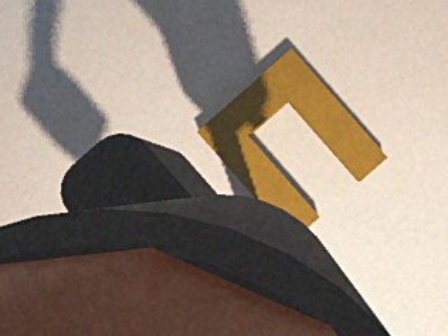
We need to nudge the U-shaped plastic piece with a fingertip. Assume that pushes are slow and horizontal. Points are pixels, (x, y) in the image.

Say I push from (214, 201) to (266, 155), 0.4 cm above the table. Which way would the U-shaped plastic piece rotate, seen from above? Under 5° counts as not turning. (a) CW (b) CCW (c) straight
c
